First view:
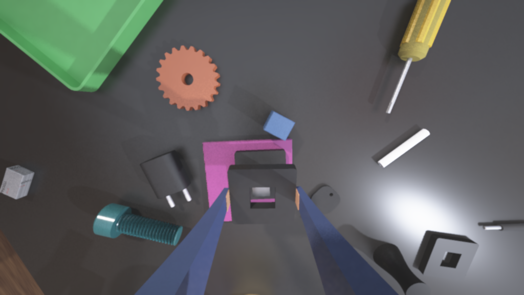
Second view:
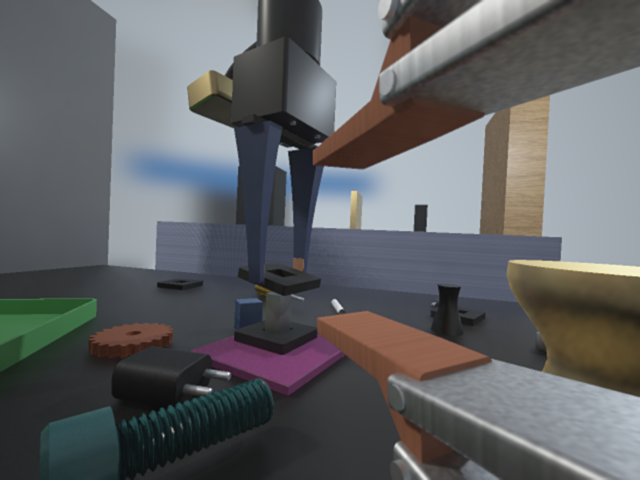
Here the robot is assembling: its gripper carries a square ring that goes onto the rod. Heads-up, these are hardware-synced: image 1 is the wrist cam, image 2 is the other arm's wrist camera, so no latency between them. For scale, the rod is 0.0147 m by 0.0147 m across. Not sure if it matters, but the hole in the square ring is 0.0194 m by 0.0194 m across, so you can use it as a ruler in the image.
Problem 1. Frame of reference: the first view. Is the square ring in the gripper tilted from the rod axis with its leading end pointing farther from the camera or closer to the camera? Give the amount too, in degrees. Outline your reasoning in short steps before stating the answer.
If it were straight, the square ring would be seen about 25° from end-on
It's seen about 35° from end-on
Its back end leans 35 - 25 = 10° farther from the camera, so its leading end points closer to the camera
Final answer: closer, 10 deg

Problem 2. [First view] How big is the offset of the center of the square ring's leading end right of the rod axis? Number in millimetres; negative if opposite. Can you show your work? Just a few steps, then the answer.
Leading end at (262, 192), rod at (261, 188)
Gap along the axis ≈ 9.0 mm
Pushed straight on, it lands at (262, 187)
Its miss has a component of 1.5 px right
Scale that way ≈ 1.18 px/mm
Offset = 1.5 / 1.18 = 1.3 mm
Final answer: 1.3

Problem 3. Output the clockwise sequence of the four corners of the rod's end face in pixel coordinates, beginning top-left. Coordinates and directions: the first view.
(251, 180), (269, 179), (269, 196), (252, 196)

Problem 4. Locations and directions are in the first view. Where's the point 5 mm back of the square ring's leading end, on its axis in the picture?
(262, 195)

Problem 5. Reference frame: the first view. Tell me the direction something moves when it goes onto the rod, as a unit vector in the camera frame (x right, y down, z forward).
[-0.01, -0.20, 0.98]

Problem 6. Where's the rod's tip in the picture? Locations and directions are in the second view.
(279, 293)

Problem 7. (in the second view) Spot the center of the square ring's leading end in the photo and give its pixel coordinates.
(279, 282)

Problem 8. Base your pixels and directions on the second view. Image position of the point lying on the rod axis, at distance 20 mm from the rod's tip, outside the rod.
(280, 269)

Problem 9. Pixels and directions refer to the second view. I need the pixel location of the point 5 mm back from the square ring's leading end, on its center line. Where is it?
(280, 276)

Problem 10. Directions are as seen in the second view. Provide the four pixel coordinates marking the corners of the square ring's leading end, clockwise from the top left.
(236, 276), (276, 271), (320, 287), (283, 296)

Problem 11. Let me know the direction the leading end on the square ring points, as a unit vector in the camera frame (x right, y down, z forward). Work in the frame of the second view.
[-0.19, 0.97, 0.12]

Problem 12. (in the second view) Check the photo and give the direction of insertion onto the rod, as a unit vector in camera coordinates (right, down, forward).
[-0.05, 1.00, 0.02]

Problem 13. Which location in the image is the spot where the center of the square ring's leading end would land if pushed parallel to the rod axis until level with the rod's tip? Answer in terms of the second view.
(279, 293)
